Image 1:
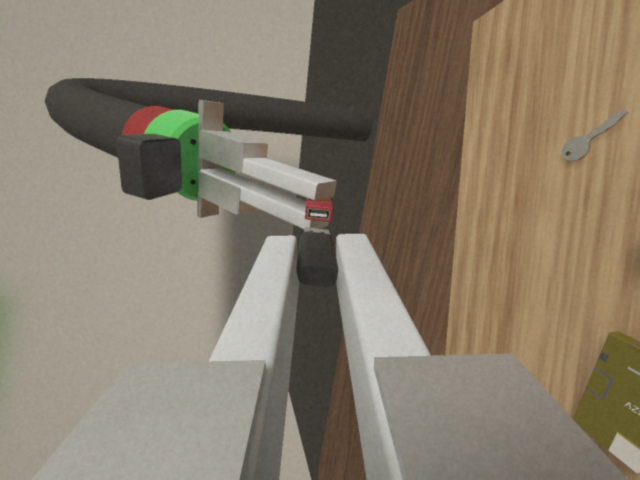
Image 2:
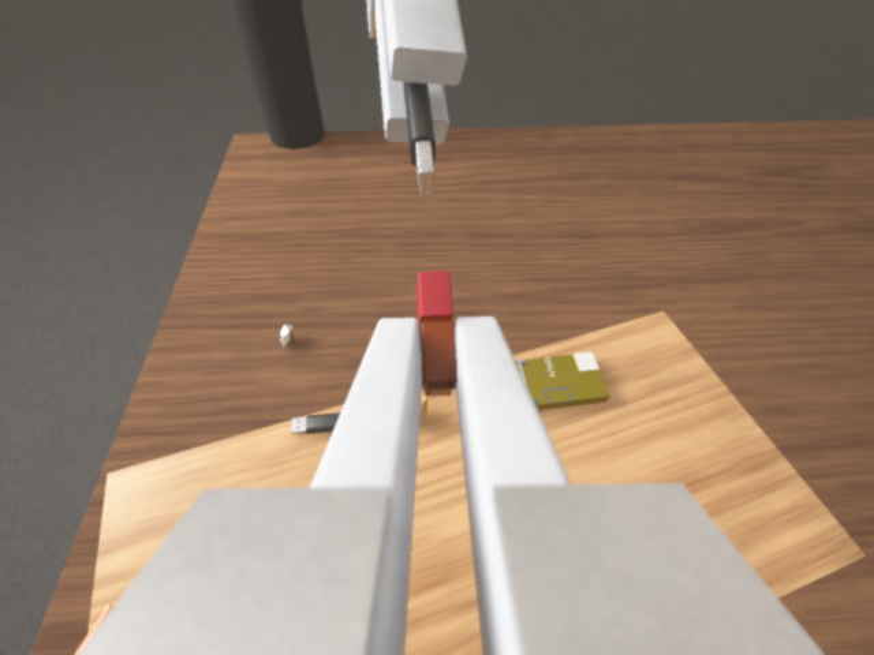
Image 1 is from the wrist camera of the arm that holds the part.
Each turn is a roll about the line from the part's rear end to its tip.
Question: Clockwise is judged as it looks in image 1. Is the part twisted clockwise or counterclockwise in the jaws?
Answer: clockwise

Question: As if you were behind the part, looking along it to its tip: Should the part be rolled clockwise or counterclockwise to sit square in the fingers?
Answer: counterclockwise

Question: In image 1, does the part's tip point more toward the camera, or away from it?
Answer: away
